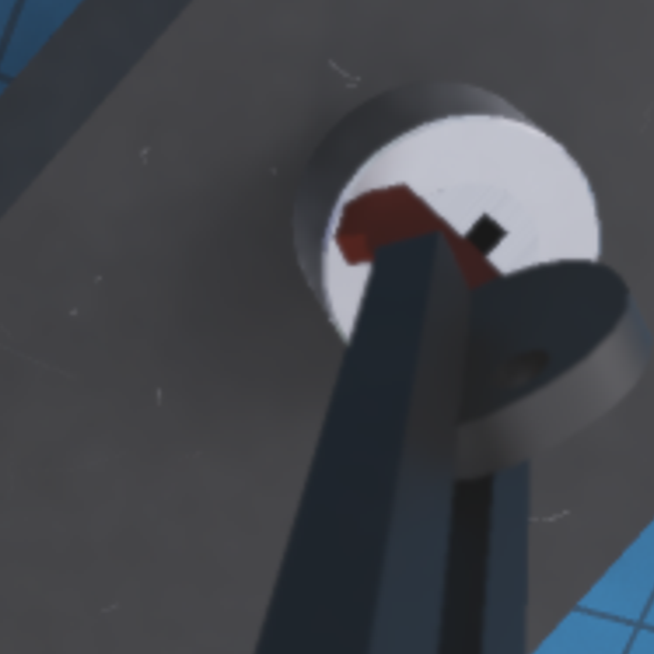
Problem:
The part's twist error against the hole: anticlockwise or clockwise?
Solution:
The twist error is clockwise.
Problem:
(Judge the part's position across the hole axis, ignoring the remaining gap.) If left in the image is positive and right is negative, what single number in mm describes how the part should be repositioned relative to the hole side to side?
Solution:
-10 mm
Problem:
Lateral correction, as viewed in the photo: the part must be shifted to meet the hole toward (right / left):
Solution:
Right
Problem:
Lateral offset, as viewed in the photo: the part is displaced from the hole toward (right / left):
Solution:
Left
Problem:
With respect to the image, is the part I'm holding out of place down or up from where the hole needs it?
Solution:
up
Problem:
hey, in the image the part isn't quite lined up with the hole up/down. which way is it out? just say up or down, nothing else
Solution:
up
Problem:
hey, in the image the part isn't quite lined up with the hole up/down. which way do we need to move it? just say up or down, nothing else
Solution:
down
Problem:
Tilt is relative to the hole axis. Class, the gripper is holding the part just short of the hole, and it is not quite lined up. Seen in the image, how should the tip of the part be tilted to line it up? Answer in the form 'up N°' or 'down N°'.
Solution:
up 4.2°
